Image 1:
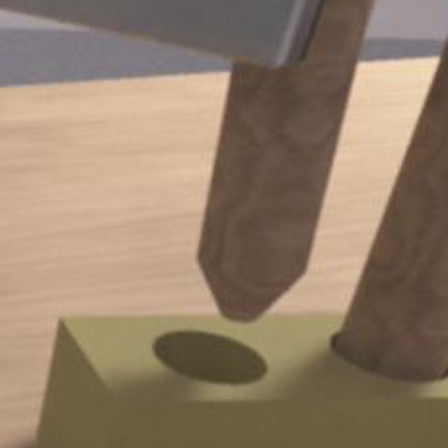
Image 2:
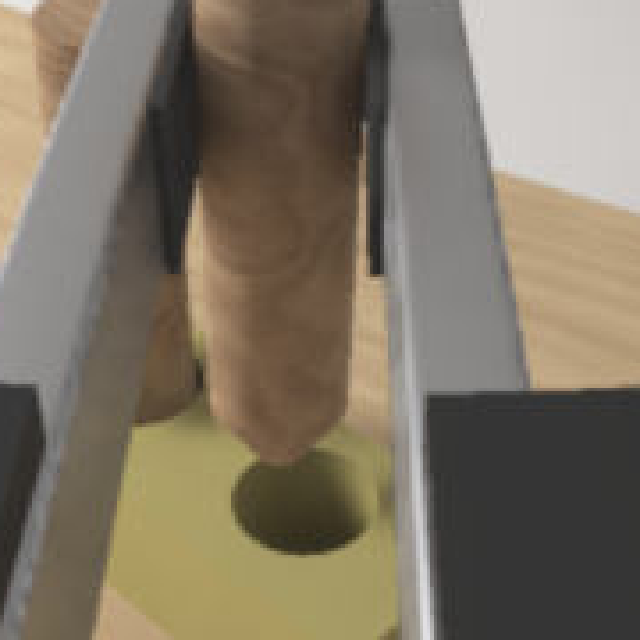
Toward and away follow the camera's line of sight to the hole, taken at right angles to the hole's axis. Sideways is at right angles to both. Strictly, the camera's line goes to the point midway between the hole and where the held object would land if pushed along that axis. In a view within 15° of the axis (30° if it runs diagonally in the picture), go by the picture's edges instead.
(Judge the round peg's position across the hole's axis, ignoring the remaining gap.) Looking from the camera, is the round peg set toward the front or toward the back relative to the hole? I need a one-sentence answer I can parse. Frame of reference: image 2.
It is set toward the back.

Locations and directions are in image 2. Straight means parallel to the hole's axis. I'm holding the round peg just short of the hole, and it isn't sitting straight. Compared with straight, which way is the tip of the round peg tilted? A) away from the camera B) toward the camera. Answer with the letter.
A

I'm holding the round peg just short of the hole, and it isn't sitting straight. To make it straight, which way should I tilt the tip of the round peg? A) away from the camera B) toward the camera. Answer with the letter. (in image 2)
B

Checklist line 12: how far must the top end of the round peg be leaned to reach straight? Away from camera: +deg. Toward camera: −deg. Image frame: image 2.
4°

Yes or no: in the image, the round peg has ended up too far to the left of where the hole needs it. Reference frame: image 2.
Yes
